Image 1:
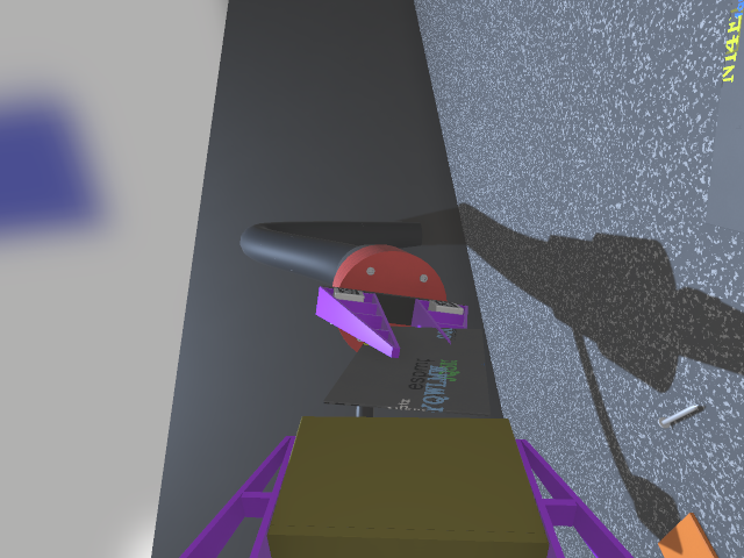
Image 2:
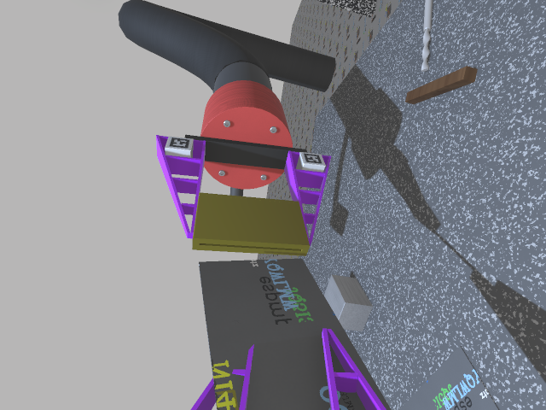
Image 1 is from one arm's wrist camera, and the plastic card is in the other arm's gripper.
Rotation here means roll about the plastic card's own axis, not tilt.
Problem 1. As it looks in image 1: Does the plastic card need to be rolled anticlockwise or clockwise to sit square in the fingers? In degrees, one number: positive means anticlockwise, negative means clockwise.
-11
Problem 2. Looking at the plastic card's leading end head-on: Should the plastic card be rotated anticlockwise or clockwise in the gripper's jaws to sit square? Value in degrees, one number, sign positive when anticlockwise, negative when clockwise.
-11
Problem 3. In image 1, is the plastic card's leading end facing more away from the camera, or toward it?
Toward
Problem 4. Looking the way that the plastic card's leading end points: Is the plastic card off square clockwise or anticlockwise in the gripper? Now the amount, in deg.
11° clockwise
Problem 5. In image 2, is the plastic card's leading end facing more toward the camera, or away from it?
Away
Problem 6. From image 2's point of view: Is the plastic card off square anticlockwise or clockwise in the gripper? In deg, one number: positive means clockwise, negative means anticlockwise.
+11
